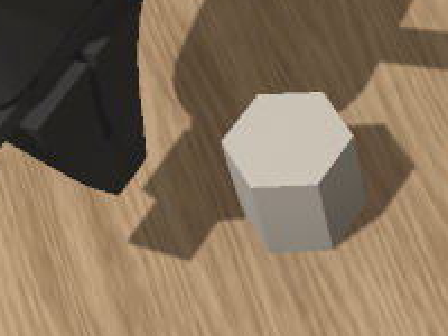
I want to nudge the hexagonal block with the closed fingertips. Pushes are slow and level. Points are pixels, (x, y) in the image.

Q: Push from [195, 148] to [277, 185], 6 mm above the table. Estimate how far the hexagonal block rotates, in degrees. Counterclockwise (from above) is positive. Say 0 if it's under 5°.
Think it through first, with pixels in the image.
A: In the image, it goes mostly right.
The center of mass is at [295, 173]. Projected to the push's height, it's at [301, 195].
The push's line passes through the center of mass.
Pushing right, through the center of mass, slides it with almost no turn.
Answer: 0
